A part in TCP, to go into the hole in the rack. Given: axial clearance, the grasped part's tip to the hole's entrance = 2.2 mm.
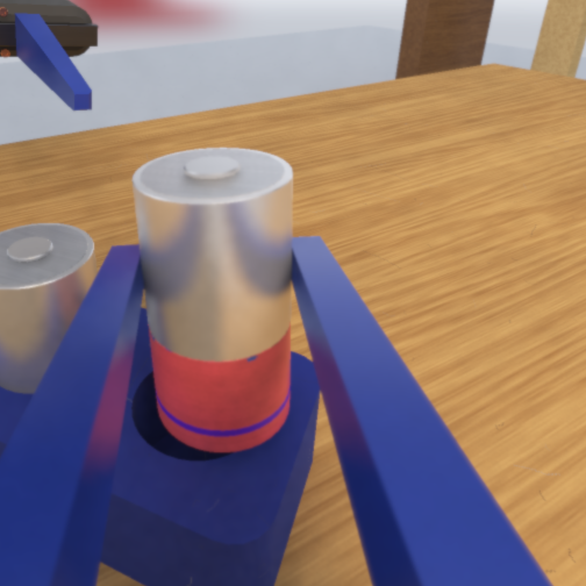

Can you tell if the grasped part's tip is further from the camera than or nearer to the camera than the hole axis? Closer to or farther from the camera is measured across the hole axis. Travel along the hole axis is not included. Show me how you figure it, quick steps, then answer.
Leading end at (223, 398), hole at (198, 402)
Gap along the axis ≈ 2.2 mm
Pushed straight in, it lands at (223, 405)
Its miss has a component of 2.8 px nearer to the camera
Scale that way ≈ 3.09 px/mm
Offset = 2.8 / 3.09 = 0.9 mm
So: Nearer

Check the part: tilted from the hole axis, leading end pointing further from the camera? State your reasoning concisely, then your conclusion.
If it were straight, the part would be seen about 44° from end-on
It's seen about 46° from end-on
Its tail end leans 46 - 44 = 2° further from the camera, so its leading end points nearer to the camera
So: No

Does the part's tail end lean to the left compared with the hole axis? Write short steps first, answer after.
Leading end at (223, 398)
50 mm back along its center line: (214, 218)
If it were straight, that would be at (223, 223)
The difference has a component of 9.0 px to the left
At about 4.71 px/mm, that's 9.0 / 4.71 = 1.9 mm
Its tail end leans asin(1.9 / 50) = 2° that way, so its leading end points to the right
So: Yes

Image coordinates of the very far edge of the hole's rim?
(198, 356)

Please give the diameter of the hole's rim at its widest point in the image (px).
133

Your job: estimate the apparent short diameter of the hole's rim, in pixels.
104

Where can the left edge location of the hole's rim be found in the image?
(132, 402)

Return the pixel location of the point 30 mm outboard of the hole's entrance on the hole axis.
(195, 307)

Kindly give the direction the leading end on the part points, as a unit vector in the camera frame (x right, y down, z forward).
[0.06, 0.92, 0.39]
